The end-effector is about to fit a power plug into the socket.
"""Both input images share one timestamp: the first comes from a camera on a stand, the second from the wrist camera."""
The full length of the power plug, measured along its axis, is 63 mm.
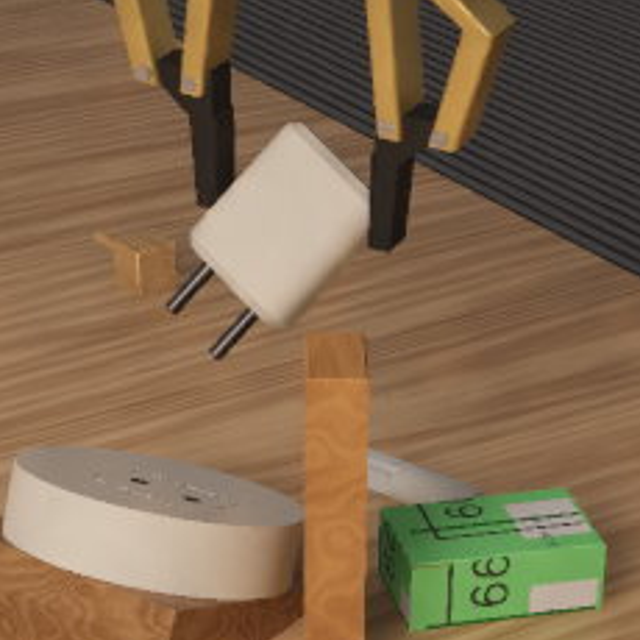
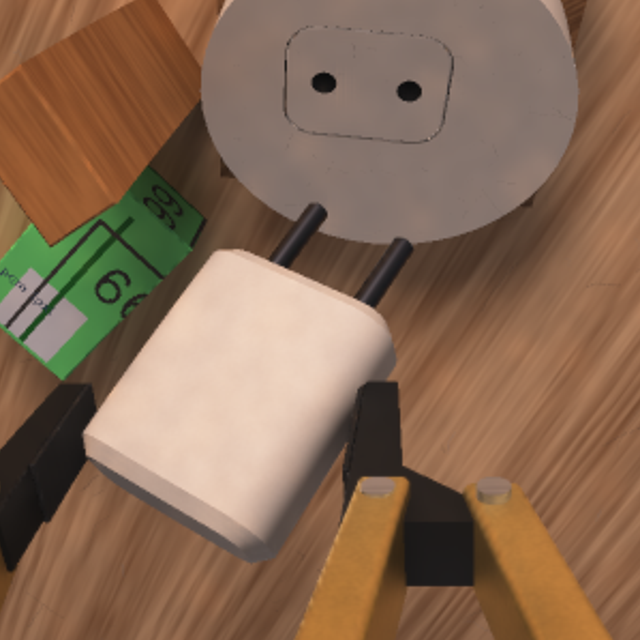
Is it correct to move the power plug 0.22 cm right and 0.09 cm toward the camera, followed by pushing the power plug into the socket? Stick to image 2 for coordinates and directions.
Not yet. That move goes the wrong way. Tilt the power plug's rear end 26° right and 17° toward the camera, pivoting on its leading end. Twist it 8° clockwise, as seen from its rear end. Move the power plug 0.22 cm left and 0.09 cm toward the camera. Then slide it straight in.
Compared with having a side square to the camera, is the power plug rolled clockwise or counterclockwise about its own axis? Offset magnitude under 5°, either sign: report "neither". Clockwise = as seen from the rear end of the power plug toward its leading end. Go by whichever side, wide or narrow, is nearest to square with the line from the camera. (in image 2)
counterclockwise
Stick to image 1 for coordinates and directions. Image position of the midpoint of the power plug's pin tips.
[191, 333]
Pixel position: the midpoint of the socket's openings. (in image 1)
[165, 490]
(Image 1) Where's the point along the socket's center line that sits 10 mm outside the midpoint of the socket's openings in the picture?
[172, 456]
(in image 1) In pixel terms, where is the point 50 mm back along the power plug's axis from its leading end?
[312, 200]
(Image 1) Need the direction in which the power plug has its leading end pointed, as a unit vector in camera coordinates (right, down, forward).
[-0.68, 0.70, 0.23]
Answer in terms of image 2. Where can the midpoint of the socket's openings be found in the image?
[366, 87]
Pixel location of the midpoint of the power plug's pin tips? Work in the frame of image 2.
[361, 225]
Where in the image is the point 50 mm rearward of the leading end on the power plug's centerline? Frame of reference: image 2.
[209, 444]
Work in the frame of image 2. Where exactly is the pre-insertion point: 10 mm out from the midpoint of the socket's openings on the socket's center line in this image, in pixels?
[363, 112]
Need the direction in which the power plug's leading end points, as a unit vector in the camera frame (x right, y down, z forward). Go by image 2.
[0.48, -0.80, 0.36]
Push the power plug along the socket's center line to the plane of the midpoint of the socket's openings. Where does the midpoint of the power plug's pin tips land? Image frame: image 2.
[376, 91]
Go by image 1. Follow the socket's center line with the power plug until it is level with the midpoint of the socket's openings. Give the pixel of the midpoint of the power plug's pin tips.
[161, 488]
